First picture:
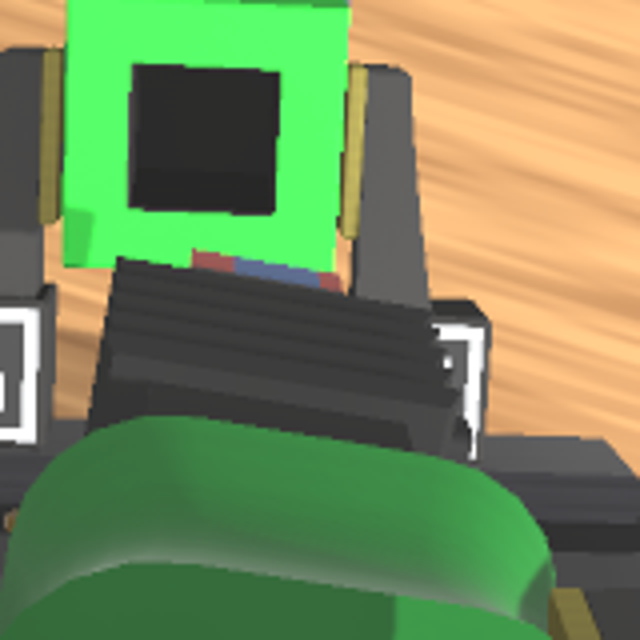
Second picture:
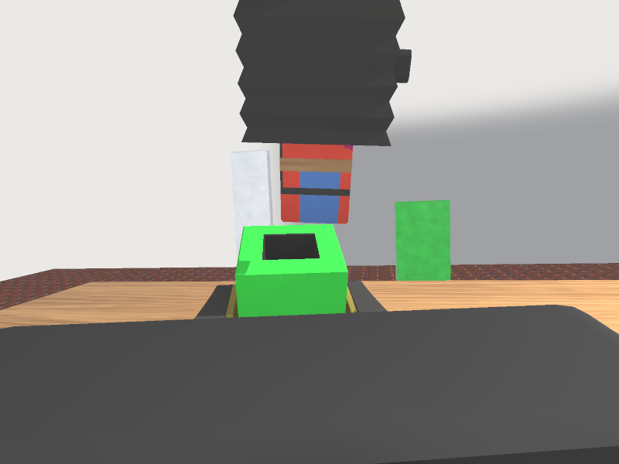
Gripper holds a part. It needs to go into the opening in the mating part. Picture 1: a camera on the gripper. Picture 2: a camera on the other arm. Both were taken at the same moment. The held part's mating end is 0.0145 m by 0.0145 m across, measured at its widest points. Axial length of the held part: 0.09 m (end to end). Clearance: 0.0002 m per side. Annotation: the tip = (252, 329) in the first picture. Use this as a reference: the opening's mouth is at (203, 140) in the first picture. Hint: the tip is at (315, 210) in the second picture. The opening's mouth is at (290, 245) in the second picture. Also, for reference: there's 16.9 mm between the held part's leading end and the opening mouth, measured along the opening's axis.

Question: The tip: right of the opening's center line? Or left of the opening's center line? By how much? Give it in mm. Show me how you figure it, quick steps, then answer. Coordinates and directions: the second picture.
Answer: Tip at (315, 210), opening at (290, 245)
Gap along the axis ≈ 16.9 mm
Pushed straight in, it lands at (314, 272)
Its miss has a component of 24.1 px right
Scale that way ≈ 3.71 px/mm
Offset = 24.1 / 3.71 = 6.5 mm
=> Right, 6.5 mm
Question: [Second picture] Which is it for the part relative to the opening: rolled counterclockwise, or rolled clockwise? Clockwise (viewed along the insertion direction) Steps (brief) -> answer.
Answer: Across its tip, its midline runs from (286, 209) to (345, 211)
Matched to the opening, that would run from (286, 211) to (344, 210)
So it's rolled about 8° clockwise
=> Clockwise
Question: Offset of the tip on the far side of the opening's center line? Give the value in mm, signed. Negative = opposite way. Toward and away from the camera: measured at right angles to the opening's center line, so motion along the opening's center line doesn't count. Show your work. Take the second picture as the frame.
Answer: The second picture: tip at (315, 210), opening at (290, 245)
The first picture: tip at (252, 329), opening at (203, 140)
Let g be the gap along the axis, d the offset away from the second picture's camera, and s the offset to the right in the second picture
s ≈ 6.5 mm
In the second picture it looks 8.1 mm out along the axis: 0.88 g + 0.47 d - 0.02 s = 8.1
In the first picture it looks 18.1 mm out along the axis: 0.22 g - 0.97 d + 0.07 s = 18.1
Solving: g = 17.0 mm, d = -14.3 mm
=> -14.3
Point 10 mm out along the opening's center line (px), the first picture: (202, 162)
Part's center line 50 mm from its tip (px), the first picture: (263, 538)
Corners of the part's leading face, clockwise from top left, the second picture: (289, 199), (344, 200), (346, 224), (282, 221)
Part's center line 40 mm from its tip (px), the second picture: (320, 13)
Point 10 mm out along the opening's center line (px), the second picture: (289, 213)
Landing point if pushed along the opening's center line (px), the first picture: (249, 280)
